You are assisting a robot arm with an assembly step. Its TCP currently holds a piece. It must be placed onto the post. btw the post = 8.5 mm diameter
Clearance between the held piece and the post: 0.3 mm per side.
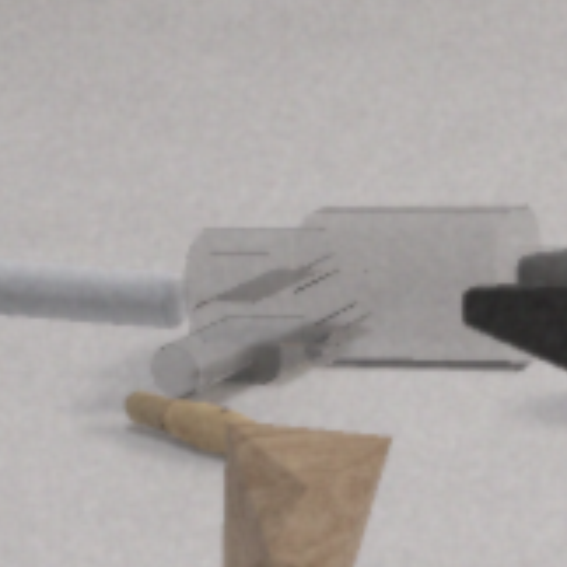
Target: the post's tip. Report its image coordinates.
(179, 301)

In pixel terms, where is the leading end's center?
(209, 285)

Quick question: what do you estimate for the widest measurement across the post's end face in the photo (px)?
47 px

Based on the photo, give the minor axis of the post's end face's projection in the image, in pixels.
22 px

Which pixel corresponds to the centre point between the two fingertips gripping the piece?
(492, 288)

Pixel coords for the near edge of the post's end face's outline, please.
(168, 300)

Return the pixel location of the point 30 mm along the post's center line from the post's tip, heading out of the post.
(363, 316)

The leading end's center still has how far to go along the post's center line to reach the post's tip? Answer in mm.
7.7 mm

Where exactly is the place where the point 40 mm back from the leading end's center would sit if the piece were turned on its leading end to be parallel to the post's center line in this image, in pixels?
(462, 305)

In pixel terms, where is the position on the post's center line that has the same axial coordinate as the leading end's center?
(225, 305)

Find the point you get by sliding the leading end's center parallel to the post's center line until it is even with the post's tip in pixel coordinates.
(162, 282)

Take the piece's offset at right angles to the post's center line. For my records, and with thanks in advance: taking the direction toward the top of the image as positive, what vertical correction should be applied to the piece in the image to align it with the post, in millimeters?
-2.6 mm

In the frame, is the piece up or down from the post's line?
It's up from the line in the frame.

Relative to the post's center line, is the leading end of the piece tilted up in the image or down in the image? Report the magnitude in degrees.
down, 4°

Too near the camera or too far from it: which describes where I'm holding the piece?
Too near the camera.

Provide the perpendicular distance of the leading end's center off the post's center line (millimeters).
6.6 mm
